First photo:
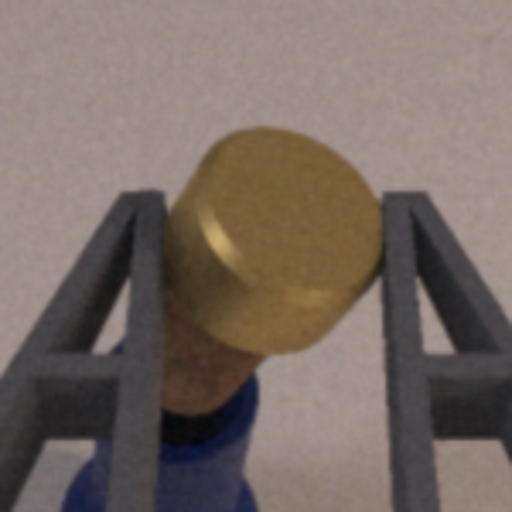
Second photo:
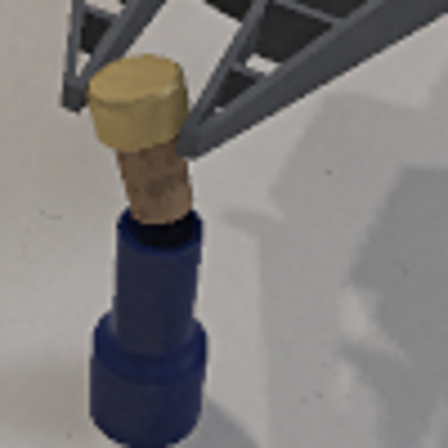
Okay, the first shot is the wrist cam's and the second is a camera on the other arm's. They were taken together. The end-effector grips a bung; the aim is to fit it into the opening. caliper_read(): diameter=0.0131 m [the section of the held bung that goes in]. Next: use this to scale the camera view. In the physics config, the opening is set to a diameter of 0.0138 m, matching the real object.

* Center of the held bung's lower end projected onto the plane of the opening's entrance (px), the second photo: (160, 226)
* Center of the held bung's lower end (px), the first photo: (182, 358)
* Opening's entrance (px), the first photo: (178, 387)
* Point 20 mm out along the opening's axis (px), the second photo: (168, 146)

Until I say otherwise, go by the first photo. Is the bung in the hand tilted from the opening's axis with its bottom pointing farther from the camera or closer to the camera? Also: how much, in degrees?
0 degrees

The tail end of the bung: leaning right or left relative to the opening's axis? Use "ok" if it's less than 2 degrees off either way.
Right
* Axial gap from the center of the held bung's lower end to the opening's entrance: 5.4 mm
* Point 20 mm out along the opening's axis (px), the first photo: (193, 280)
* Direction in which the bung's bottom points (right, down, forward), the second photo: [0.22, 0.77, 0.60]
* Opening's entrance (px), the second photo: (161, 225)
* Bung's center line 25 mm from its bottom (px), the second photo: (137, 94)

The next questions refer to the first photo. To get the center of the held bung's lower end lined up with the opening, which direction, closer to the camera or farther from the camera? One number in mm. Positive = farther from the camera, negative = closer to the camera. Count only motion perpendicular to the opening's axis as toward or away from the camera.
-0.3
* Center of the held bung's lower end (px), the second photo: (162, 205)
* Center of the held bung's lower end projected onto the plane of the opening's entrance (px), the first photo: (178, 385)
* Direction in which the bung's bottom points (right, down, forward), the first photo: [-0.40, 0.52, 0.75]
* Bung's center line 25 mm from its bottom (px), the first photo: (281, 229)

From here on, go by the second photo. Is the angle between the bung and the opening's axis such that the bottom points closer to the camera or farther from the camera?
Closer

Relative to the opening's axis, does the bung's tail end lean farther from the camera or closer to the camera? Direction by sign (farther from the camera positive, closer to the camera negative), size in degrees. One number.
7
